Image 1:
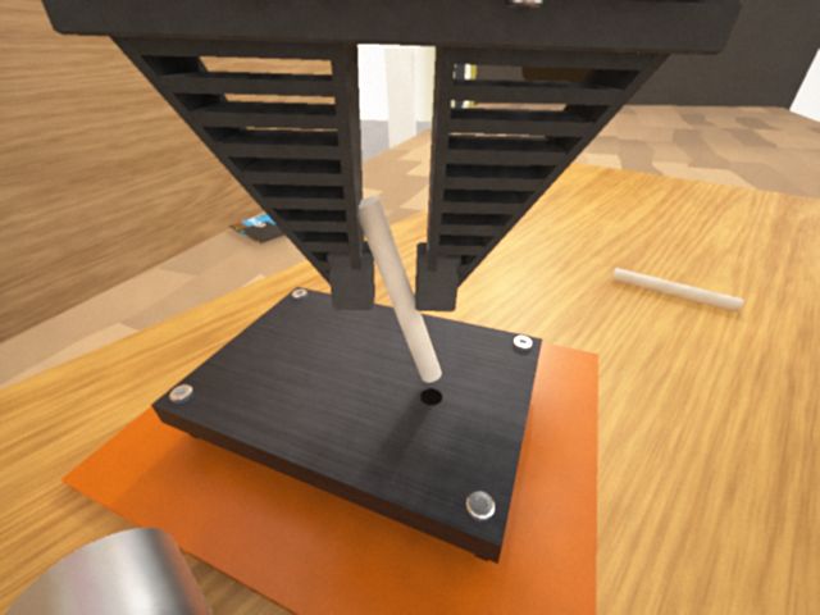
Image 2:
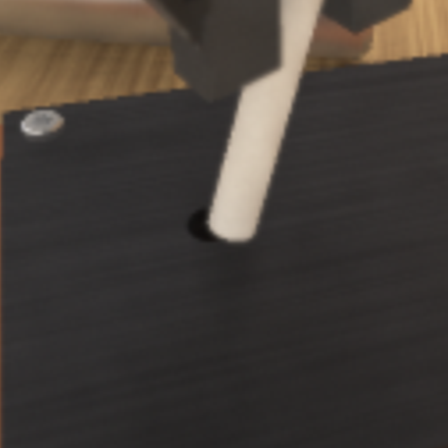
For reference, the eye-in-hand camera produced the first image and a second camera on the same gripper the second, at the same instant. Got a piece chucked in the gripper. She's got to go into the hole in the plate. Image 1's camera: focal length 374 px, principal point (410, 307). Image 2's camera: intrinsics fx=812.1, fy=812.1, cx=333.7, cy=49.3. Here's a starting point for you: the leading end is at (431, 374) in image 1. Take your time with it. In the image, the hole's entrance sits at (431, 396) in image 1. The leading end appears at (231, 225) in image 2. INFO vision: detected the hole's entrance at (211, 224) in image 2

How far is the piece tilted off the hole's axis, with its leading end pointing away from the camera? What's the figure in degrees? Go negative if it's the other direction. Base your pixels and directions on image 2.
-8.1

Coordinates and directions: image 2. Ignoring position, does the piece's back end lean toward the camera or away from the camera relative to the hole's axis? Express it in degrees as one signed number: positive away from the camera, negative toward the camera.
8.1

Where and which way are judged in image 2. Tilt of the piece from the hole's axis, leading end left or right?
Left

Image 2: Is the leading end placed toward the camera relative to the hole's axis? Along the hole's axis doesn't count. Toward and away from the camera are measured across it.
Yes

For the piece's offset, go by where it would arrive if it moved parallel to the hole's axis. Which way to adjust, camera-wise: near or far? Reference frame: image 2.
Far.

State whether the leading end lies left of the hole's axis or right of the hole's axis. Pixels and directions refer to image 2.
Right

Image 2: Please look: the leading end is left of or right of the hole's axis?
Right
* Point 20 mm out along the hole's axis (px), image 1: (431, 338)
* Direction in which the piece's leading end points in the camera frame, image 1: [0.29, 0.79, 0.53]
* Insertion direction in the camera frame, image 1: [0.03, 0.82, 0.57]
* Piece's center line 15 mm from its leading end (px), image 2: (262, 116)
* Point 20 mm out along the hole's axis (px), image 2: (209, 93)
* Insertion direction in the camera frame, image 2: [-0.07, 0.84, 0.54]
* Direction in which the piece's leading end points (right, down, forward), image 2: [-0.27, 0.89, 0.38]
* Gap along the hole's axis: 3.6 mm
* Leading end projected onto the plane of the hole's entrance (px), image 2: (231, 246)
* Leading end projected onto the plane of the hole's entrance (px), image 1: (431, 384)

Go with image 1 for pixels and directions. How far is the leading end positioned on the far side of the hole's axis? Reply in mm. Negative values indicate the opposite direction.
4.6
